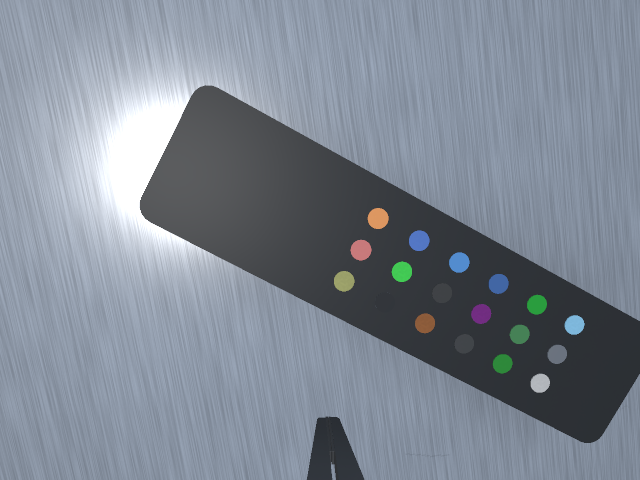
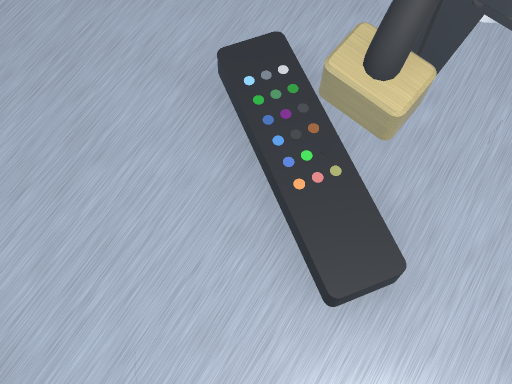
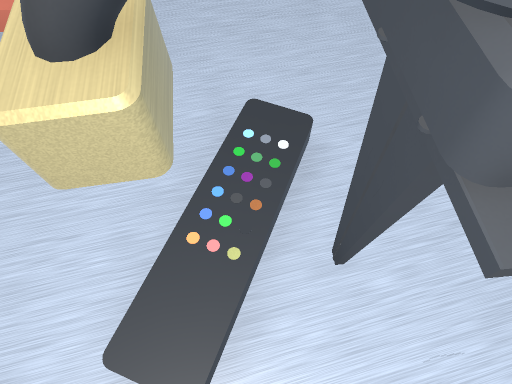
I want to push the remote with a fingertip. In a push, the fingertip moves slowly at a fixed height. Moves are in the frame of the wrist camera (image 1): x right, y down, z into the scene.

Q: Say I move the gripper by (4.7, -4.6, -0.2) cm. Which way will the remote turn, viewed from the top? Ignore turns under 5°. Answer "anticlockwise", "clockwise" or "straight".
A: anticlockwise

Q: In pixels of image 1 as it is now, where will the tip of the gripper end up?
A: (452, 303)
